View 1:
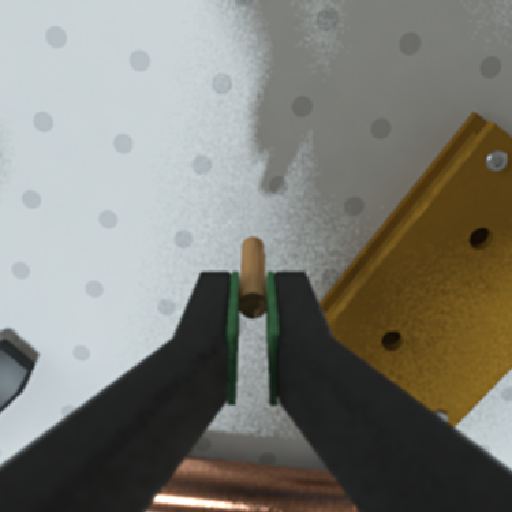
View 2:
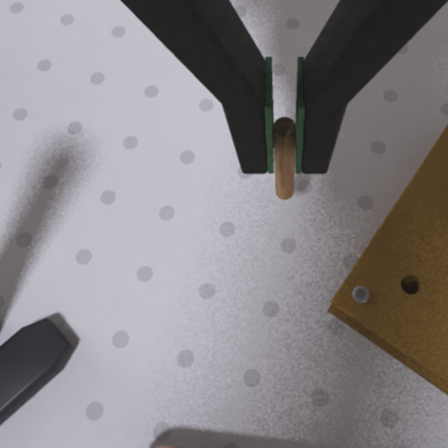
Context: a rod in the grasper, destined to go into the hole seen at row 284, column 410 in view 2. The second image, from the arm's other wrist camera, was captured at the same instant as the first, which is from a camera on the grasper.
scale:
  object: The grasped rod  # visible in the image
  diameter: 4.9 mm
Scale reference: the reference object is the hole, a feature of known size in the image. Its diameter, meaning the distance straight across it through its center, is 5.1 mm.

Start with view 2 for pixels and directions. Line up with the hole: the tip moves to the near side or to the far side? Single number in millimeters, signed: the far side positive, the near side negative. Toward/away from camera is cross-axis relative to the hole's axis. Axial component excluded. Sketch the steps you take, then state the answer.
View 2: tip at (284, 191), hole at (410, 284)
View 1: tip at (252, 247), hole at (392, 340)
Let g be the gap along the axis, d the offset away from view 2's camera, and s the offset to the right in view 2
s ≈ -38.3 mm
In view 2 it looks -3.1 mm out along the axis: 0.27 g + 0.88 d + 0.39 s = -3.1
In view 1 it looks -29.2 mm out along the axis: 0.46 g - 0.66 d + 0.6 s = -29.2
Solving: g = 4.0 mm, d = 12.2 mm
Answer: -12.2
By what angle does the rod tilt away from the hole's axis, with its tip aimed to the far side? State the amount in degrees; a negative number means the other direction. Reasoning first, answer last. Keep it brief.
Tip at (284, 191)
30 mm back along its center line: (284, 140)
If it were straight, that would be at (284, 145)
The difference has a component of 5.5 px to the far side
At about 4.11 px/mm, that's 5.5 / 4.11 = 1.3 mm
Its rear end leans asin(1.3 / 30) = 2° that way, so its tip points to the near side
Answer: -2
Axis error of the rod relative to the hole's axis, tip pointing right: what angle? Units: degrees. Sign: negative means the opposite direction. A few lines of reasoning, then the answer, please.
Tip at (284, 191)
30 mm back along its center line: (284, 140)
If it were straight, that would be at (284, 145)
The difference has a component of 1.6 px left
At about 4.41 px/mm, that's 1.6 / 4.41 = 0.4 mm
Its rear end leans asin(0.4 / 30) = 1° that way, so its tip points right
Answer: 1
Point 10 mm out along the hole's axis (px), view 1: (399, 360)
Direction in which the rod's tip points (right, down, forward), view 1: [0.02, -0.37, 0.93]
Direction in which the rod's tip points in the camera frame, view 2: [0.00, 0.46, 0.89]
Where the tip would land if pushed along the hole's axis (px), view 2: (284, 196)
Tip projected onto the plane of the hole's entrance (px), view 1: (252, 241)
